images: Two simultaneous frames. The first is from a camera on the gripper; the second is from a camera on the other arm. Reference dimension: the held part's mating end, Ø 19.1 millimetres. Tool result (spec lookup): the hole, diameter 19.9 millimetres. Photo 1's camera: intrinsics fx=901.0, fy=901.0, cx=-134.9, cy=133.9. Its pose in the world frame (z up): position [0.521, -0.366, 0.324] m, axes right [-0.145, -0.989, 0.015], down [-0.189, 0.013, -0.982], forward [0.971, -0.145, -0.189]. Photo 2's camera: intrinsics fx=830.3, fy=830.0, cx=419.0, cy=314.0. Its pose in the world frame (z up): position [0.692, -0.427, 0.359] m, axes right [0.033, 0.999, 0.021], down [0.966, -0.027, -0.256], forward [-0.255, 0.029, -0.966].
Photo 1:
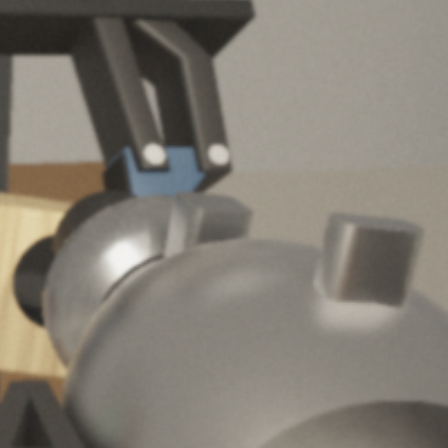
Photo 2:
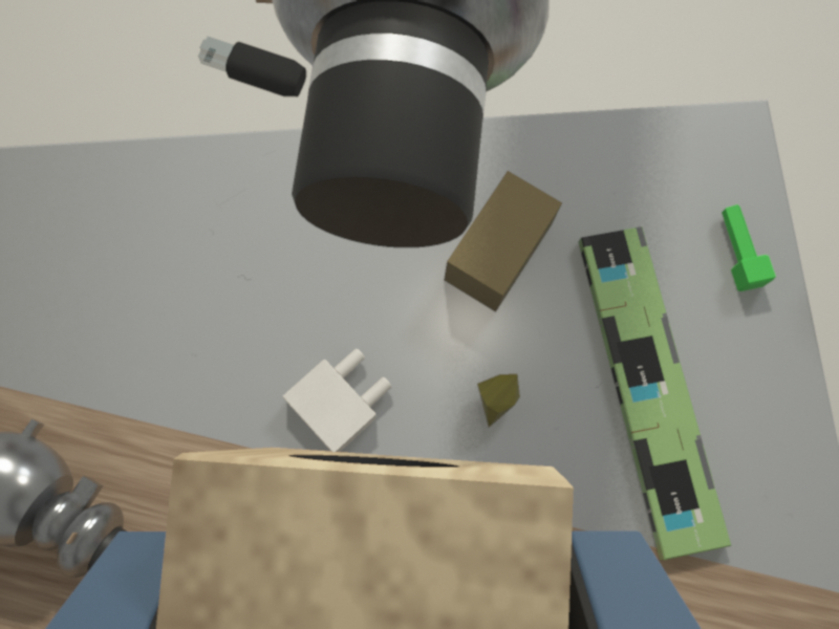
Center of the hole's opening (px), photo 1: (61, 282)
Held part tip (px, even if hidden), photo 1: (107, 243)
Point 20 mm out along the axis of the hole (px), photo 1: (91, 308)
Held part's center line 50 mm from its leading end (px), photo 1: (221, 386)
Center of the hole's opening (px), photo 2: (374, 460)
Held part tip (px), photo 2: (381, 215)
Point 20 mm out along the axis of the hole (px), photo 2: (386, 290)
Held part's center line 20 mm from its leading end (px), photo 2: (403, 50)
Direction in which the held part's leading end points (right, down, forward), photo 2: [-0.11, 0.95, -0.28]
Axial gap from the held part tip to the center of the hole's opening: 26 mm
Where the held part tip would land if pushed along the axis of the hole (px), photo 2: (363, 465)
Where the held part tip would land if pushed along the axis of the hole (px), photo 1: (65, 219)
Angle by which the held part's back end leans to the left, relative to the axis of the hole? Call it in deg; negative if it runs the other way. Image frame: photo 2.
-3
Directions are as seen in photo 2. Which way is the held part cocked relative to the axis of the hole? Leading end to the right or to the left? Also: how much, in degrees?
Left, 3 degrees
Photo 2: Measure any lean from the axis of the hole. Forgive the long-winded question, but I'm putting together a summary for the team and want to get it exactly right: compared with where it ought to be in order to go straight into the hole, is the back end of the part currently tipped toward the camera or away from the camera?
Away
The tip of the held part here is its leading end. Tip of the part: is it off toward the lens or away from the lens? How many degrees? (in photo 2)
Toward the lens, 8°
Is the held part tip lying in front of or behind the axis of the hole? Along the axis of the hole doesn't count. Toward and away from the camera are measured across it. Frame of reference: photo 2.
In front
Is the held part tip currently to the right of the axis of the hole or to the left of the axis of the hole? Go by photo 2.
Left
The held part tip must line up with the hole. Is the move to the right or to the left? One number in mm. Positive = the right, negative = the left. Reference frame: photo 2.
1
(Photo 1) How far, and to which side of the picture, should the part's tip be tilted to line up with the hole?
3° to the left
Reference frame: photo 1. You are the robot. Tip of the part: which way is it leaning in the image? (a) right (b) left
a
